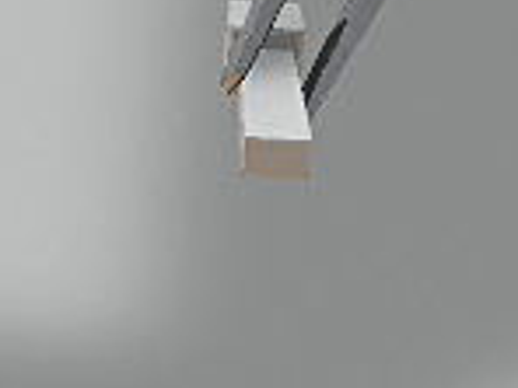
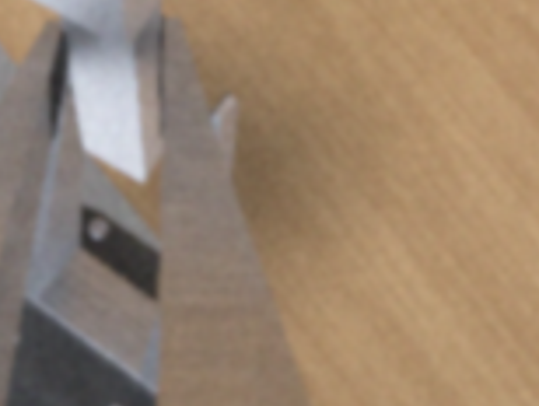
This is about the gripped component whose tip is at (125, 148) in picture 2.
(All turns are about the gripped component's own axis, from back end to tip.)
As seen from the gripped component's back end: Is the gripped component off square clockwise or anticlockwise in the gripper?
Clockwise
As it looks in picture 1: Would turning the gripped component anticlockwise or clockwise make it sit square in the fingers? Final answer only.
Clockwise
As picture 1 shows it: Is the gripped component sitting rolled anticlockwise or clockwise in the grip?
Anticlockwise
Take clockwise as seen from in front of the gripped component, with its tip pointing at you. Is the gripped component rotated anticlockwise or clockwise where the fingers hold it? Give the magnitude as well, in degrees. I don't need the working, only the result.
31 degrees anticlockwise
